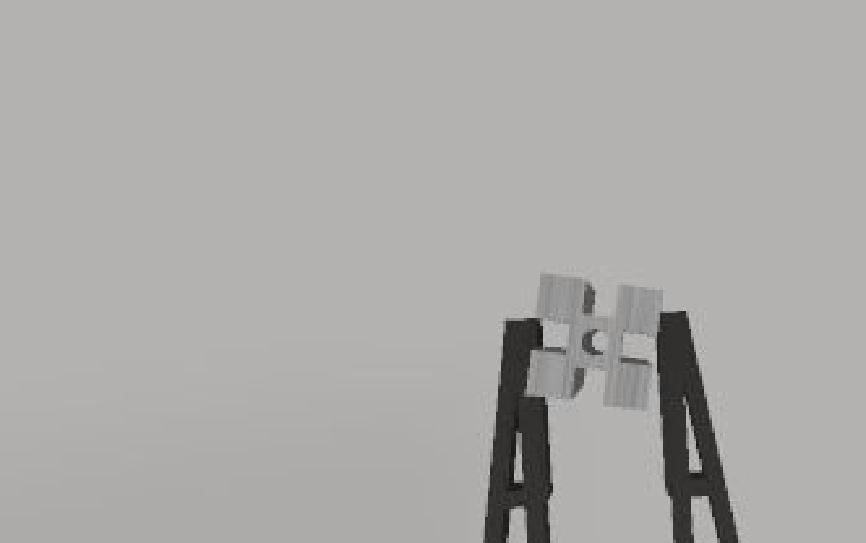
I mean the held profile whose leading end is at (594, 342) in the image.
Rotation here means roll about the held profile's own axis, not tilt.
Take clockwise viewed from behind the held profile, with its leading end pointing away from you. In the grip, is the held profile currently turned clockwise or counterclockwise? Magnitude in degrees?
Counterclockwise, 11°

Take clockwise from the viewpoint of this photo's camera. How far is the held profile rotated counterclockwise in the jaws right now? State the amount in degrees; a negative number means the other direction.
-11

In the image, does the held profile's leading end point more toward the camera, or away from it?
Toward
